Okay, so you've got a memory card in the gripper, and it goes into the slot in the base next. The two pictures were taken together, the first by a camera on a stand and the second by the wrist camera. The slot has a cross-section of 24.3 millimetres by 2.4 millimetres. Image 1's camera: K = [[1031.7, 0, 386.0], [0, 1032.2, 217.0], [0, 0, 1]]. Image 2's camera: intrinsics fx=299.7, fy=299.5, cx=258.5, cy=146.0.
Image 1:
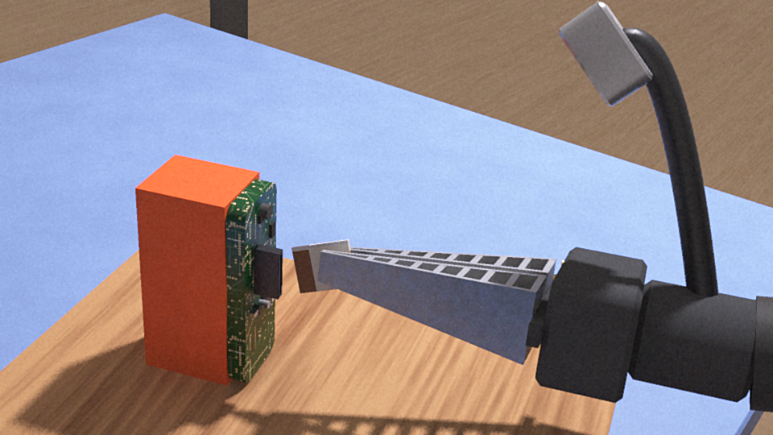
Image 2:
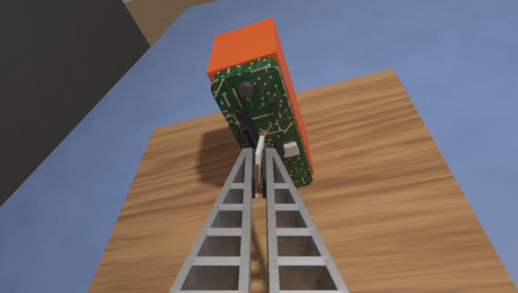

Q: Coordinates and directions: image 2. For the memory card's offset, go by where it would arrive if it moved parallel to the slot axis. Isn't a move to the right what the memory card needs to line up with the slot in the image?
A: No
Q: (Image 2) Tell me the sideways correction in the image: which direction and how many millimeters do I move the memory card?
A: Left, 6.3 mm
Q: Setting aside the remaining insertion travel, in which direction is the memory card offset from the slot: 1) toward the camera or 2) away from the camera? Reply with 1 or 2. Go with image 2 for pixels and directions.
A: 1
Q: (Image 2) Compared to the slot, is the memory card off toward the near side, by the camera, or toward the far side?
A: Toward the near side, 2.3 mm.
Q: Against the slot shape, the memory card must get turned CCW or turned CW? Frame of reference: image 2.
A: CCW
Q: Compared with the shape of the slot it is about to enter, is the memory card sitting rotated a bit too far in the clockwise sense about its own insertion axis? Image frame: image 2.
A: Yes
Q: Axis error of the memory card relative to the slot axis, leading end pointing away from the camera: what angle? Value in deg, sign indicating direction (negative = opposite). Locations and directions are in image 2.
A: +20
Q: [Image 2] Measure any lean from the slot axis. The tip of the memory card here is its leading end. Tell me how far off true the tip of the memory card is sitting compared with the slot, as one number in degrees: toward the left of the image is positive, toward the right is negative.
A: -6°
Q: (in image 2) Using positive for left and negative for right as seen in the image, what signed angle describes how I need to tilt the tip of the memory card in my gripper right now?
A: 6°
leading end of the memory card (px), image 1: (296, 270)
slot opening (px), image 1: (280, 274)
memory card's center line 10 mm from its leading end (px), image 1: (313, 268)
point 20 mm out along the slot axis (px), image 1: (317, 283)
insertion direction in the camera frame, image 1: [-0.95, -0.20, 0.23]
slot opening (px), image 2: (252, 144)
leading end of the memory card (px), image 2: (263, 148)
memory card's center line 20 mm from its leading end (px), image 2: (259, 164)
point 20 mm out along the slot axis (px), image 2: (252, 170)
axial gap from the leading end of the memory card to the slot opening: 5.7 mm
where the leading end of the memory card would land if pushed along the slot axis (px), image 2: (263, 141)
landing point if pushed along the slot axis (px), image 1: (286, 267)
